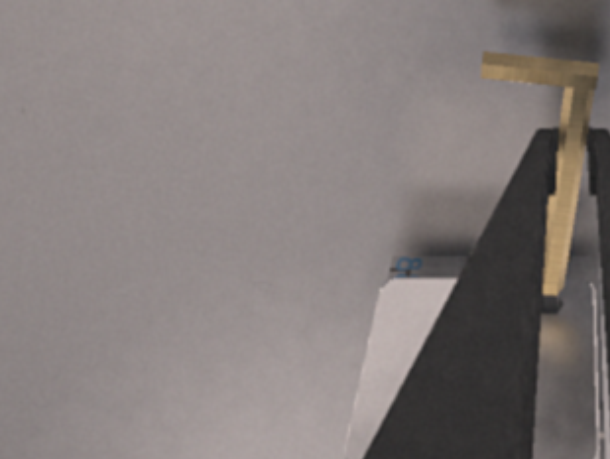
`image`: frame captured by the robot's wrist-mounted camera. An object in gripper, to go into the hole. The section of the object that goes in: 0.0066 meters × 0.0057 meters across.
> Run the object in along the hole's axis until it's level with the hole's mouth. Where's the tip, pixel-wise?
[550, 304]

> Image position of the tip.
[550, 287]

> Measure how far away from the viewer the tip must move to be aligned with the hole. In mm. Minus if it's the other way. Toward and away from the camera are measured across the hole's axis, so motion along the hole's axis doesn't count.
0

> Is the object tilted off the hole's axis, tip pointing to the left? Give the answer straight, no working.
Yes

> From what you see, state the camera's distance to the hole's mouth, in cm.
21.3 cm

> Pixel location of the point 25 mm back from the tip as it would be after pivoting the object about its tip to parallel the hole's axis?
[548, 221]

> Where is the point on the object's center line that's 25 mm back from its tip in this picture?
[561, 209]

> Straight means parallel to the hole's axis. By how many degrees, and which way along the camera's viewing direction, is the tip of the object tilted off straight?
10° toward the camera

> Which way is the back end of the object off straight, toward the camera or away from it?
Away from the camera, by 10°.
